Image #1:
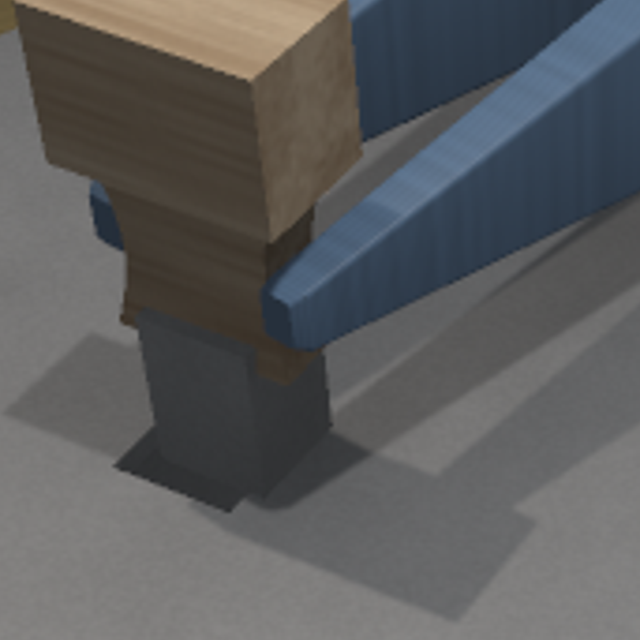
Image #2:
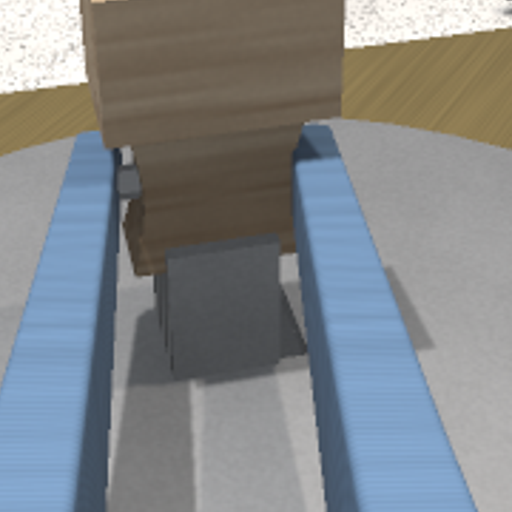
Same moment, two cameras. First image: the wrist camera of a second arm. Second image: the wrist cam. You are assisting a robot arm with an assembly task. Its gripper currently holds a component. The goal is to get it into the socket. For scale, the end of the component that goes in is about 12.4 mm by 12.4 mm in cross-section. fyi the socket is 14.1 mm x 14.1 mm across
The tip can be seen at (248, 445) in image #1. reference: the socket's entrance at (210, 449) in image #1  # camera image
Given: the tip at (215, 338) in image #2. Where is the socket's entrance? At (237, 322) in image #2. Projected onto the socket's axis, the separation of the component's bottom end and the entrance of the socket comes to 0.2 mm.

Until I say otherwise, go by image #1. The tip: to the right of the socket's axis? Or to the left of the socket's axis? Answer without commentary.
right
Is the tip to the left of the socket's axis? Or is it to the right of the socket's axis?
right
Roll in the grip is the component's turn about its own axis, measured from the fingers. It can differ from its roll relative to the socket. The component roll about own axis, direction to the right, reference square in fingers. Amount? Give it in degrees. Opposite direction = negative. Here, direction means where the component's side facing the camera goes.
10.9
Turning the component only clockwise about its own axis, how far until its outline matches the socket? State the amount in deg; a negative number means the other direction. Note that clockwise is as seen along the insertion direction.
0.0
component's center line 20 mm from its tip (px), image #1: (224, 284)
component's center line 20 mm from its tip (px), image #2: (211, 201)
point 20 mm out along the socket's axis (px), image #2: (234, 188)
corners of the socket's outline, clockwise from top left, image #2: (169, 294), (278, 277), (310, 353), (191, 373)
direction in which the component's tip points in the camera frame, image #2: [0.04, 0.86, 0.51]
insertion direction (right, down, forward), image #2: [0.04, 0.86, 0.51]
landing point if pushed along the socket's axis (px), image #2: (215, 339)
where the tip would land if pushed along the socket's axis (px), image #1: (248, 446)
